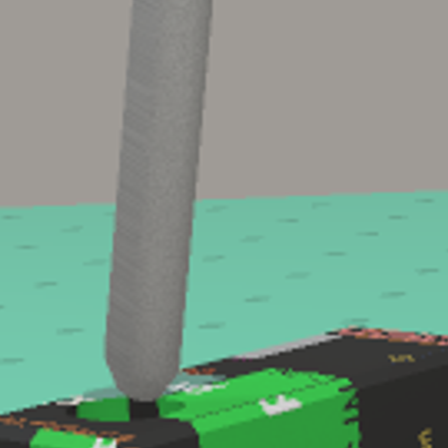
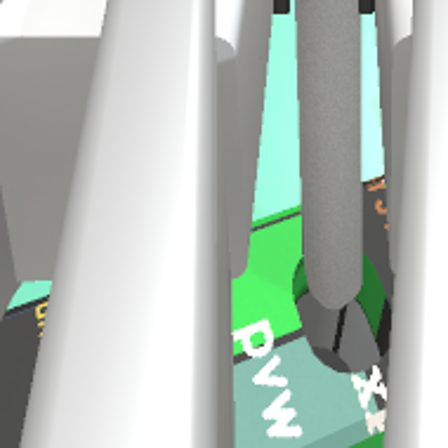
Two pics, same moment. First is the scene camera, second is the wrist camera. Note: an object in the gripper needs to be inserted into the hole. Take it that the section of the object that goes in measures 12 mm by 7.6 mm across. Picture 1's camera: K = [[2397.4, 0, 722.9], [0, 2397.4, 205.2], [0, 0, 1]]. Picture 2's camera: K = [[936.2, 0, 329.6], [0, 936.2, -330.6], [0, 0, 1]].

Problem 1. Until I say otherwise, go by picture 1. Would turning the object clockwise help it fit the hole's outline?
No.

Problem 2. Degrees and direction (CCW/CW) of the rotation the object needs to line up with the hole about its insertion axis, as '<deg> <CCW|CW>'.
11 CCW

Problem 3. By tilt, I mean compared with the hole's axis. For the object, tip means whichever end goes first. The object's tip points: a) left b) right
a

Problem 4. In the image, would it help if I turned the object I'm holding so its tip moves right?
Yes

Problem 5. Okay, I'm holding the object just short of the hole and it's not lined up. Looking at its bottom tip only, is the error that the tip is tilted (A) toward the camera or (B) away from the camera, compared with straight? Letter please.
B

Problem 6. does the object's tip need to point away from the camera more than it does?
no

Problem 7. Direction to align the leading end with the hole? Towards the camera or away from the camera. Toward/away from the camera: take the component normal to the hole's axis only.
away

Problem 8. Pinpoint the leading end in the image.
(138, 390)

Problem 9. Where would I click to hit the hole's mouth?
(125, 408)

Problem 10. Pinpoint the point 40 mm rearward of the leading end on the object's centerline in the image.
(164, 98)

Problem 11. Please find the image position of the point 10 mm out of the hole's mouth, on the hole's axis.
(118, 333)

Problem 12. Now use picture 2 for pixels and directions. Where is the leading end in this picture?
(331, 285)

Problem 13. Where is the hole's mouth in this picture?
(342, 303)

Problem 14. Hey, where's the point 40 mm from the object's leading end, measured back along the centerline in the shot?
(328, 56)

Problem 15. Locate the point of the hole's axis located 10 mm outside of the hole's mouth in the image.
(348, 268)

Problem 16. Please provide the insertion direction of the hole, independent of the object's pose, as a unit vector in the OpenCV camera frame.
[-0.09, 0.84, 0.54]

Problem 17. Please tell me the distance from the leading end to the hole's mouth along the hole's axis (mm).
2.3 mm

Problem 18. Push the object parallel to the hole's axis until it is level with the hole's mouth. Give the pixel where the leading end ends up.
(330, 293)

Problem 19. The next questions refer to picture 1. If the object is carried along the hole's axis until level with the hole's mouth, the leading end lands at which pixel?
(140, 408)
